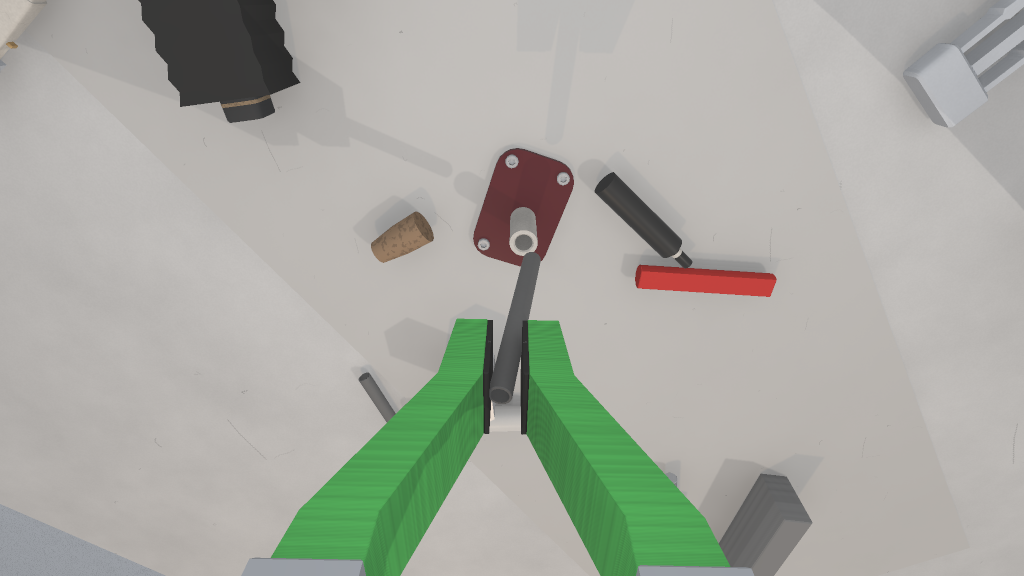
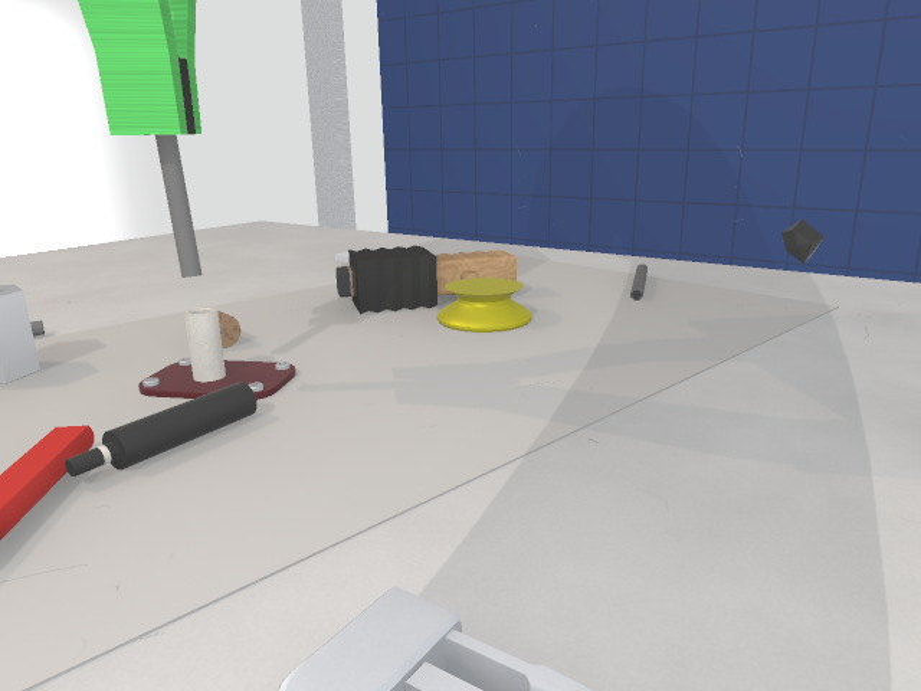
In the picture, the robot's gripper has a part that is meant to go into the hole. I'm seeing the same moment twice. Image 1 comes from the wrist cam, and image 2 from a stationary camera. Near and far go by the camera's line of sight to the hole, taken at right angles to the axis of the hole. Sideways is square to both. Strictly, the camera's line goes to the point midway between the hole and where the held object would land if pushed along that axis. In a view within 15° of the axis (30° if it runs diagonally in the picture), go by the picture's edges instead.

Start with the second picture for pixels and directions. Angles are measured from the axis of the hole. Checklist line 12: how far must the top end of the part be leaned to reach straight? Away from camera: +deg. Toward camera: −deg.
-9°
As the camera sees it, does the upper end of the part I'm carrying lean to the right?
No
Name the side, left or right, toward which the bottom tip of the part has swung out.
right
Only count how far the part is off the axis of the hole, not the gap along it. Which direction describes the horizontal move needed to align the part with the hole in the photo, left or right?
Right
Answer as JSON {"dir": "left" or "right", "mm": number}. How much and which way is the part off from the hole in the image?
{"dir": "left", "mm": 1.2}
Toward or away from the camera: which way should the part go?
Away from the camera
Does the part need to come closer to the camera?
No.
